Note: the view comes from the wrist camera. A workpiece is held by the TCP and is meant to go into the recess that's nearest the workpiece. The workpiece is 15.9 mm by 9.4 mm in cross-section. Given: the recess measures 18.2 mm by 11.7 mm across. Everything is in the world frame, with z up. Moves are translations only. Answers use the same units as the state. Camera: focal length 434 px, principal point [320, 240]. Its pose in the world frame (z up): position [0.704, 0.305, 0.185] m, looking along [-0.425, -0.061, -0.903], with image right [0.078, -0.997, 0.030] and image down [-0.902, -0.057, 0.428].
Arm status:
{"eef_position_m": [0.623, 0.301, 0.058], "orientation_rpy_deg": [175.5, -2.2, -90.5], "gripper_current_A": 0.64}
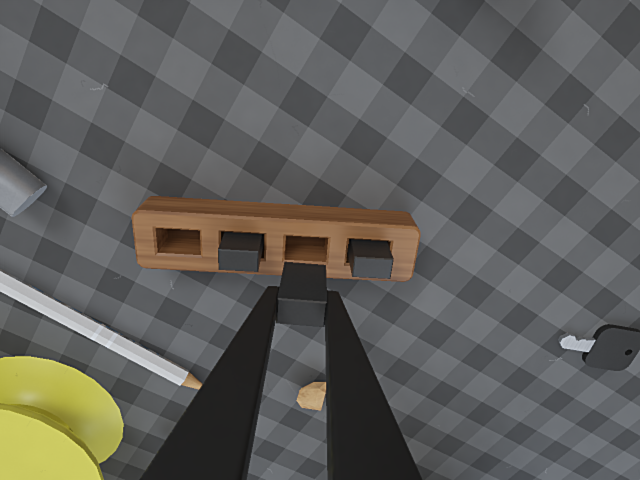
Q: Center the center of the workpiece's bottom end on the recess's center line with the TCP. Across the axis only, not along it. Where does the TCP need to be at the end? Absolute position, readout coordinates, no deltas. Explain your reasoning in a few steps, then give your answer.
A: Now at [0.623, 0.301, 0.058]
Move by [0.000, -0.001, 0.000]
x: 0.623 + 0.000 = 0.623
y: 0.301 - 0.001 = 0.300
z: 0.058 + 0.000 = 0.058
Final answer: [0.623, 0.300, 0.058]
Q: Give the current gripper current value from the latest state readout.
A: 0.64 A
